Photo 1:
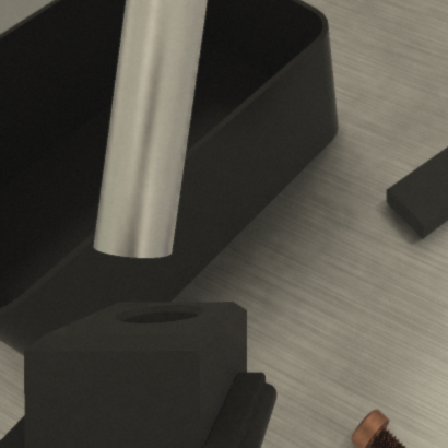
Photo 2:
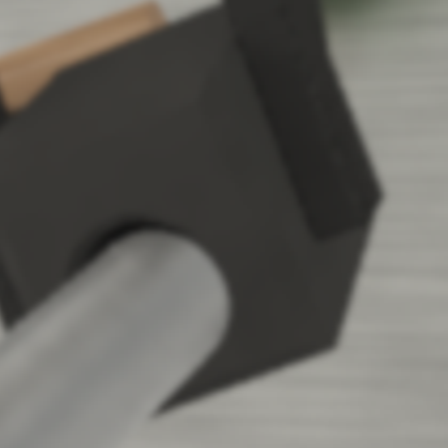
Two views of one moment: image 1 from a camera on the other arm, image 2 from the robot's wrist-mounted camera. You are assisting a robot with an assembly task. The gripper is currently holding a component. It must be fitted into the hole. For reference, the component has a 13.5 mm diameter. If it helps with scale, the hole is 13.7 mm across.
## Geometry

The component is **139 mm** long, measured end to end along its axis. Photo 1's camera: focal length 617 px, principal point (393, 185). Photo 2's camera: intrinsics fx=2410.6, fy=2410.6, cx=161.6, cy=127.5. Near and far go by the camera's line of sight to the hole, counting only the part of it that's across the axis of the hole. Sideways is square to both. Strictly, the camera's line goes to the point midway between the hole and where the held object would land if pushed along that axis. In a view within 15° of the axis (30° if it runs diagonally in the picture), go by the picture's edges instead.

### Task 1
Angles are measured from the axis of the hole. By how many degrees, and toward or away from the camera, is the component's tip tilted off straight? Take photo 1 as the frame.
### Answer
6 degrees, away from the camera.
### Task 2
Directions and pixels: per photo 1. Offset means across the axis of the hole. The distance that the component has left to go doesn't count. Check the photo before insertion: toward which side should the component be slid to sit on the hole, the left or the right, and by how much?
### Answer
The right, 5 mm
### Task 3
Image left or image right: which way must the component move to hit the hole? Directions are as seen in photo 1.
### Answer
Image right
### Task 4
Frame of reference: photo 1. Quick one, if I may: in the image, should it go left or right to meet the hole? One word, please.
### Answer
right
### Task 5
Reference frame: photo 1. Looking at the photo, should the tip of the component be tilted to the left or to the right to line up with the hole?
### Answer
To the right.
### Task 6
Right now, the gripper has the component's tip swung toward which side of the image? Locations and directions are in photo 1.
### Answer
Left
